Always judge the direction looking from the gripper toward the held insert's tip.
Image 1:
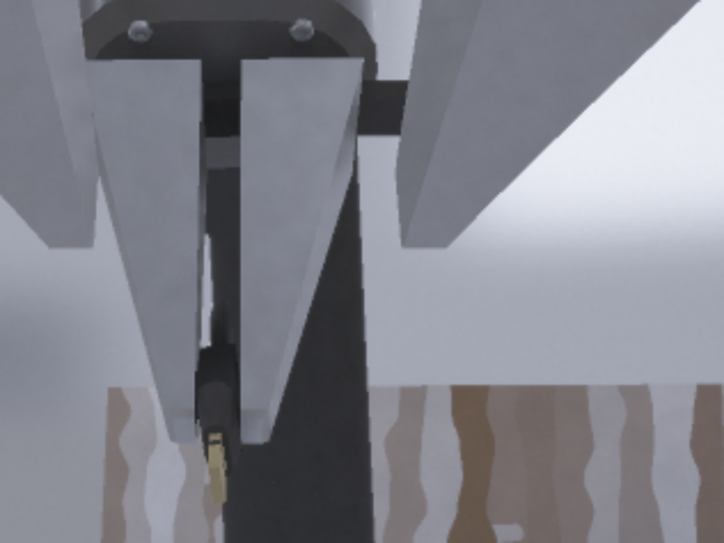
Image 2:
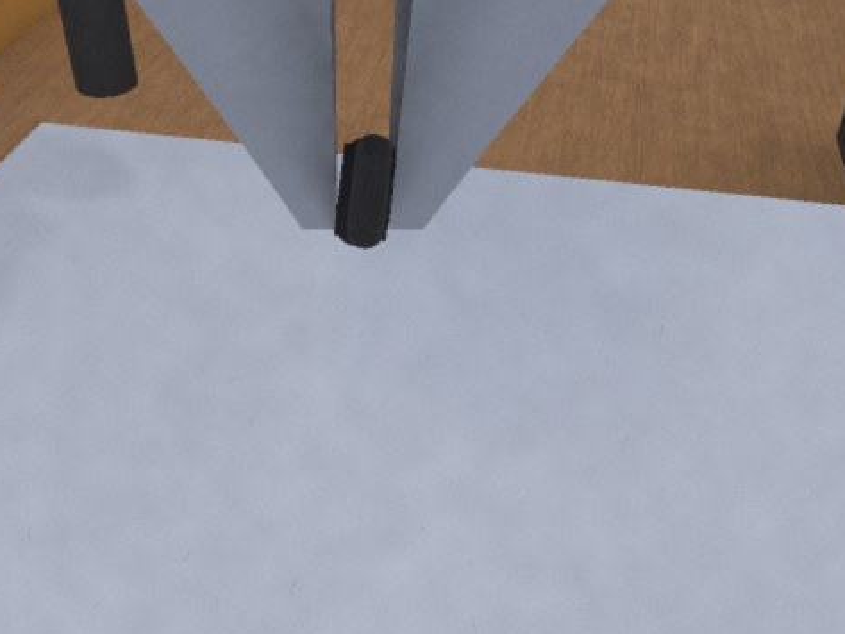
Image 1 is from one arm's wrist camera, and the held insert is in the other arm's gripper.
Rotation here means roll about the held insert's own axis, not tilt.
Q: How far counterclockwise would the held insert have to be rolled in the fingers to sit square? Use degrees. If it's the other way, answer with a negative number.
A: 6.6
